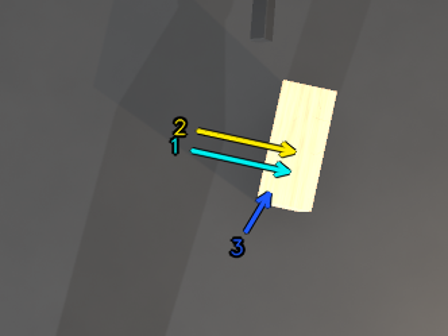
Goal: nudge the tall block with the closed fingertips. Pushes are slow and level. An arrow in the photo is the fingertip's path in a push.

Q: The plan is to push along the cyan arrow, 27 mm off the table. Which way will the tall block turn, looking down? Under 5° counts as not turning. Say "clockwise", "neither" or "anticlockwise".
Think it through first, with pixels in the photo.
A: The push goes from (192, 150) to (287, 171).
In the photo, it goes mostly right.
The center of mass is at (292, 153). Projected to the push's height, it's at (290, 157).
The push's line passes below the center of mass.
Pushing right, below the center of mass, turns it counterclockwise.
Answer: anticlockwise
